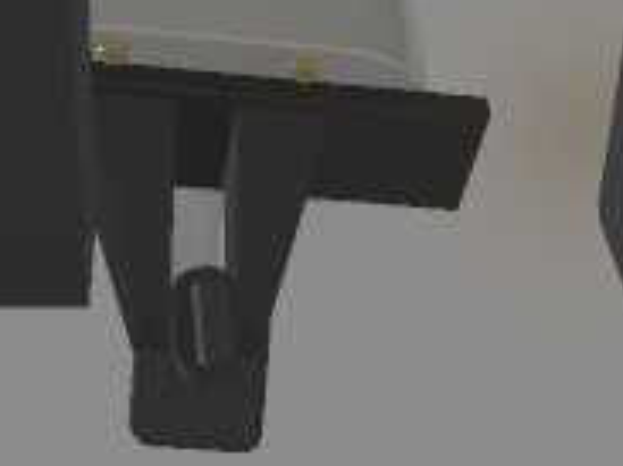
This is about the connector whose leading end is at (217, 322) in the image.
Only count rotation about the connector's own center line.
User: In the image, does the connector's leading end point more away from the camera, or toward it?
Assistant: toward
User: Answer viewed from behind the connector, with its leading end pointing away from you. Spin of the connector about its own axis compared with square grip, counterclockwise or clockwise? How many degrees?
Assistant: clockwise, 10 degrees
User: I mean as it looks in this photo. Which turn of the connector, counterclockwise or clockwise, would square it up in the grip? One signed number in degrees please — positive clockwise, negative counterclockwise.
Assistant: 10
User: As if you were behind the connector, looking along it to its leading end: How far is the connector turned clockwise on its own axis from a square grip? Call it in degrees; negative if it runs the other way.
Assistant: 10
